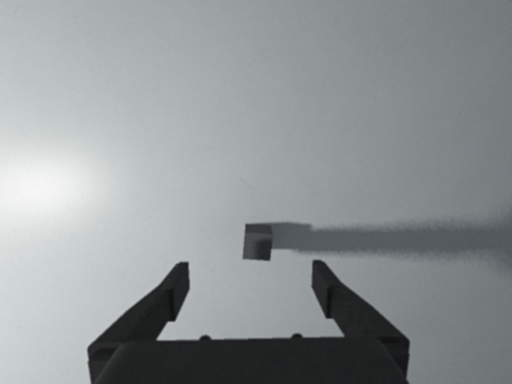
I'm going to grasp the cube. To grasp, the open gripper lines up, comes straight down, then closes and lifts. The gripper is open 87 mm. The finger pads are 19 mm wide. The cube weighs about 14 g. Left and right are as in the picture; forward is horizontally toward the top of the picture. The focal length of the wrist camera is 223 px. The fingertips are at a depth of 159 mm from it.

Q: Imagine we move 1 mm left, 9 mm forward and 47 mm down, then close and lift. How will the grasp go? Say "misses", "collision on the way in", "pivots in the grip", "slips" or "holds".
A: holds

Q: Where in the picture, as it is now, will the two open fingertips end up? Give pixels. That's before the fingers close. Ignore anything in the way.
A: [201, 238] and [296, 237]

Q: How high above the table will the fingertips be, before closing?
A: 13 mm

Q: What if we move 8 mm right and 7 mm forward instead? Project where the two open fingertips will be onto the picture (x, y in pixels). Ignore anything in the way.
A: [200, 265] and [322, 263]

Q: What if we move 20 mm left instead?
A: [161, 275] and [283, 273]
